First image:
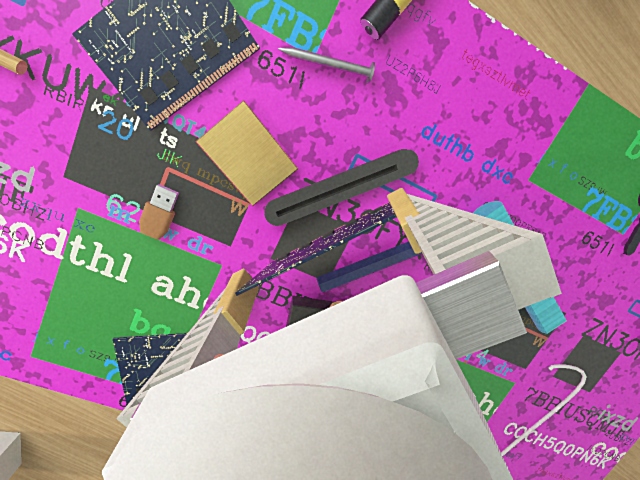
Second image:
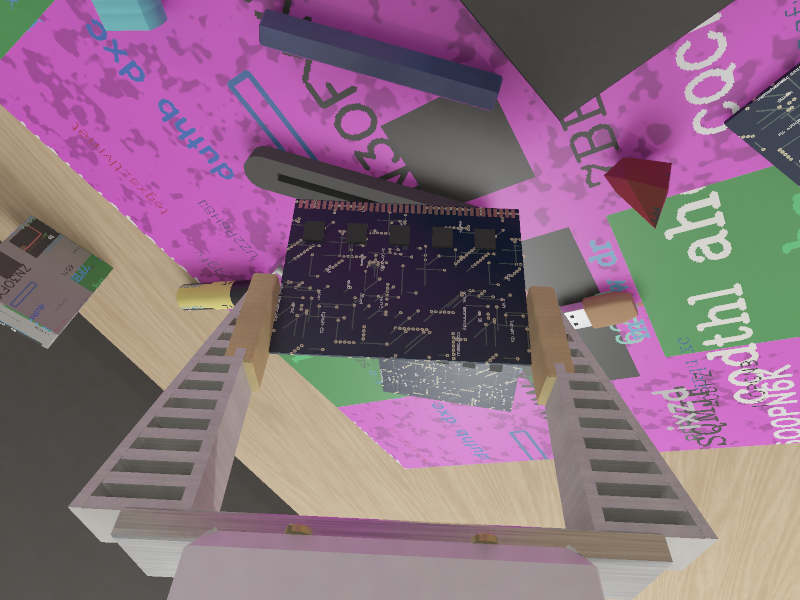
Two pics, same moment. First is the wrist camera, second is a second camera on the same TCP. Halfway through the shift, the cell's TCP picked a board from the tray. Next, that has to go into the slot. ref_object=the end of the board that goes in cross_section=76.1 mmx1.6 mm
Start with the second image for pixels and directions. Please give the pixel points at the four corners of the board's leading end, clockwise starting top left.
(300, 198), (513, 208), (512, 211), (301, 201)
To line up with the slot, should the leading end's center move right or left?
left
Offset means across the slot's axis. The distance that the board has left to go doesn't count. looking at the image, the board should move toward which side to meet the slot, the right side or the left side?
the left side
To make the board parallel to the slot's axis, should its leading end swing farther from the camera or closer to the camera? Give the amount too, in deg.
9° farther
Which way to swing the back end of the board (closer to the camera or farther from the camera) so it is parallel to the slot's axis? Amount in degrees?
9° closer
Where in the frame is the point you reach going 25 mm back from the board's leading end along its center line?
(404, 266)
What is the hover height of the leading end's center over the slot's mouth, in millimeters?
17.0
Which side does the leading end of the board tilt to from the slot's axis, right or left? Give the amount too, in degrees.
13° left
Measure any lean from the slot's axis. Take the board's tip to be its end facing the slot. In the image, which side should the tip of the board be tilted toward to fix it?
Right
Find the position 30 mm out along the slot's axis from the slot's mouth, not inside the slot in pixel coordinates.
(352, 256)
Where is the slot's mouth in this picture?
(373, 204)
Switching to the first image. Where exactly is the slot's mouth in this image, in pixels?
(336, 190)
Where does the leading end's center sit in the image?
(329, 233)
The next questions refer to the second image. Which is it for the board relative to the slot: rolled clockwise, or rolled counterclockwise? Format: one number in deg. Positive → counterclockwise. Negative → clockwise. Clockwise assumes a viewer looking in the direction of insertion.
8
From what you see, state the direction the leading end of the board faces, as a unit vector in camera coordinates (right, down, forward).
[0.04, -0.87, 0.49]
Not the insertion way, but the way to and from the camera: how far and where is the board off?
19.8 mm too close to the camera
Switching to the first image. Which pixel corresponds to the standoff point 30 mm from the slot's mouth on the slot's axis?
(345, 199)
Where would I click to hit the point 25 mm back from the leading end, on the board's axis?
(322, 242)
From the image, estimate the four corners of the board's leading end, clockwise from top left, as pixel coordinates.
(275, 259), (386, 203), (388, 205), (276, 262)
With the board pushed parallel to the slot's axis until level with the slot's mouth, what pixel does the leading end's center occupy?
(325, 226)
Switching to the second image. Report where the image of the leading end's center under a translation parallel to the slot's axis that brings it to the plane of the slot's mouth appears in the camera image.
(416, 176)
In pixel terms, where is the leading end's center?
(407, 205)
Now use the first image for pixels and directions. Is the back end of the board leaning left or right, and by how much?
Left, 15°
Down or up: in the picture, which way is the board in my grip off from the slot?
down
